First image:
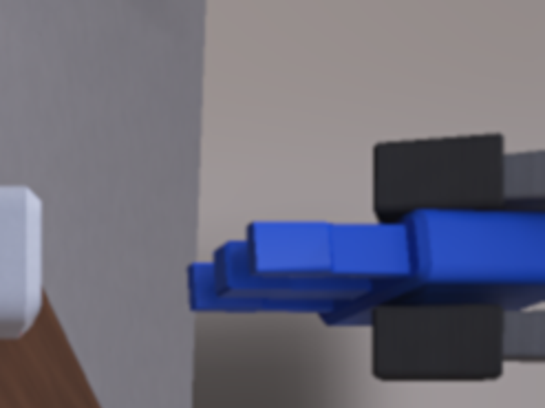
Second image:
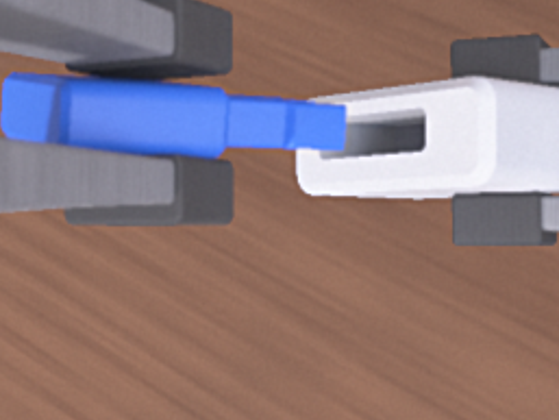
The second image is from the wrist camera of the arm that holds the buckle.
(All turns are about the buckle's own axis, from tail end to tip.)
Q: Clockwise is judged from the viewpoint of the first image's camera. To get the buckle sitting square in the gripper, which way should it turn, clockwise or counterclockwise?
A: clockwise
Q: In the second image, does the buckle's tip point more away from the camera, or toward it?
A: away
